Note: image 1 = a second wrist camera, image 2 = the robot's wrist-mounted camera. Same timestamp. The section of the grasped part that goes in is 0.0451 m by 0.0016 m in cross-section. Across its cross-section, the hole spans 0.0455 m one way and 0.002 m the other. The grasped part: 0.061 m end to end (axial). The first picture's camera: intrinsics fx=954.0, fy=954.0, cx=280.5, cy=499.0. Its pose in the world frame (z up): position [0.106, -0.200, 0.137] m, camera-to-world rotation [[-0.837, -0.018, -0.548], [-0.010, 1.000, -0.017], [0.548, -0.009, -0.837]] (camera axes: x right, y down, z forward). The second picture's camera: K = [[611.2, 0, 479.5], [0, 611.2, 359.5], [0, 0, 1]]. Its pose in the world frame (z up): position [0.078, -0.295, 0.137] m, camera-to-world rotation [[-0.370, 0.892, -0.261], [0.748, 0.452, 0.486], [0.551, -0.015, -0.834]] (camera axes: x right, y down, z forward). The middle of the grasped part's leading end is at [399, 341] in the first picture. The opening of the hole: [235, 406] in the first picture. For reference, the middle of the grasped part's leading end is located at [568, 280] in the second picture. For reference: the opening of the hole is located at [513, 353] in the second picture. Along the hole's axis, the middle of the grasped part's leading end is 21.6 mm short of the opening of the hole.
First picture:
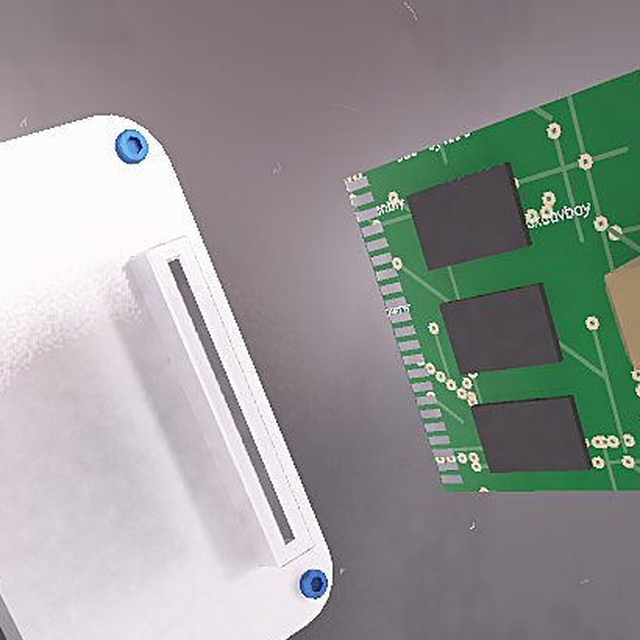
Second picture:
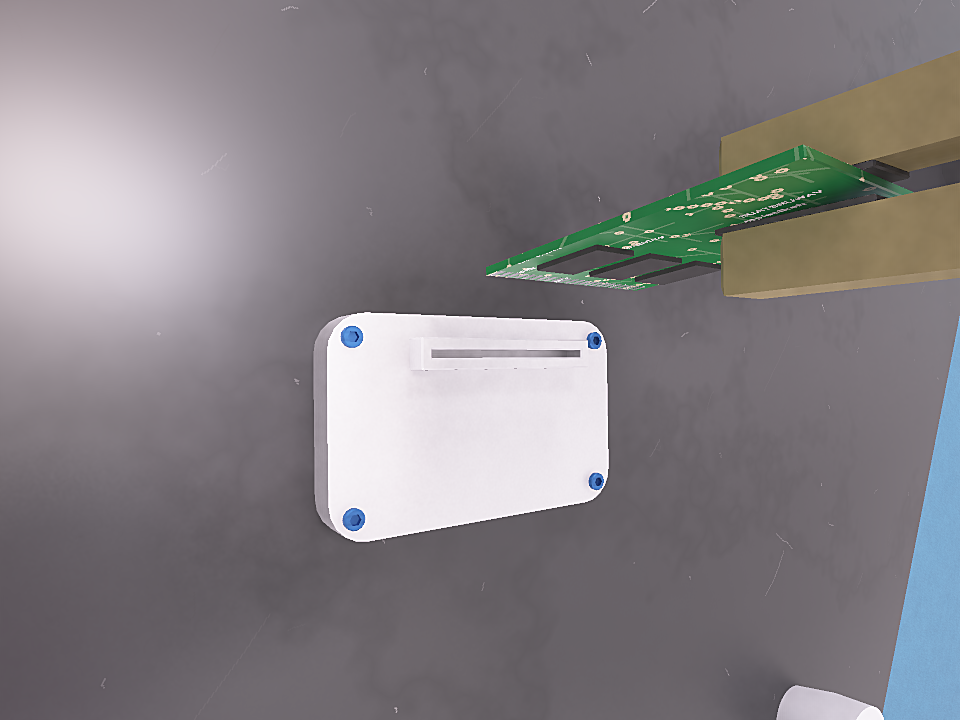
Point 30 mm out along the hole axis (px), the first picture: [360, 383]
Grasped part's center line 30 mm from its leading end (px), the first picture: [594, 307]
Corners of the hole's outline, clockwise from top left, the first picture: [169, 261], [180, 257], [297, 539], [287, 545]
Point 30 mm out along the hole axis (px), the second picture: [600, 350]
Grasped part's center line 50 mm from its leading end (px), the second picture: [801, 209]
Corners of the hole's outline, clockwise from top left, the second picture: [432, 349], [581, 349], [581, 357], [432, 357]
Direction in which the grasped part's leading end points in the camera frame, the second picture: [-0.59, 0.11, 0.80]
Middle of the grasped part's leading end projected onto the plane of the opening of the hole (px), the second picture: [509, 291]
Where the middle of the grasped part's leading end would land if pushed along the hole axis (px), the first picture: [309, 361]

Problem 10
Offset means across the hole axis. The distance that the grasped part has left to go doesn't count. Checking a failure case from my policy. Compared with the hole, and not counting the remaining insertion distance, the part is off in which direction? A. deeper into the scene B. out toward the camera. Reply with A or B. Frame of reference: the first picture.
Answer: A

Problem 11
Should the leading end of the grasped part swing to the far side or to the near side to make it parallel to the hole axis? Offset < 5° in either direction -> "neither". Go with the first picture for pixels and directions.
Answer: Far side

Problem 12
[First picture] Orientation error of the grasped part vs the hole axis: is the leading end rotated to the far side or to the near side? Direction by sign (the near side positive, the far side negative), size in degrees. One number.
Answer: +6.2
